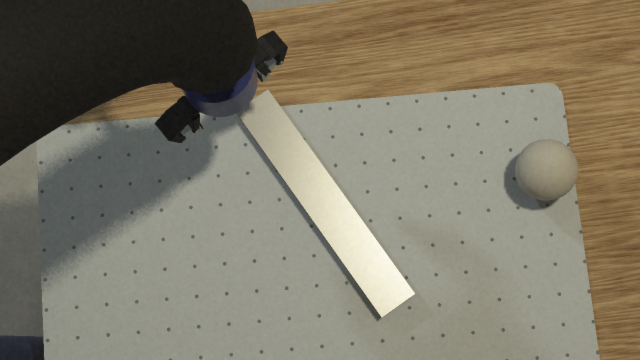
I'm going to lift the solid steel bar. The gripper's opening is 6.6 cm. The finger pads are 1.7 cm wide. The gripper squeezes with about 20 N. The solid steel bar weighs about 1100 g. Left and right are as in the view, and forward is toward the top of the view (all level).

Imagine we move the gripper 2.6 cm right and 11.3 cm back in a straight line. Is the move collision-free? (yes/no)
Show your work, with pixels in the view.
Path of the gripper's tip: (227, 98) to (254, 224)
Height above the table: 10.3 cm to 10.3 cm
Nothing is in the way.
Answer: yes
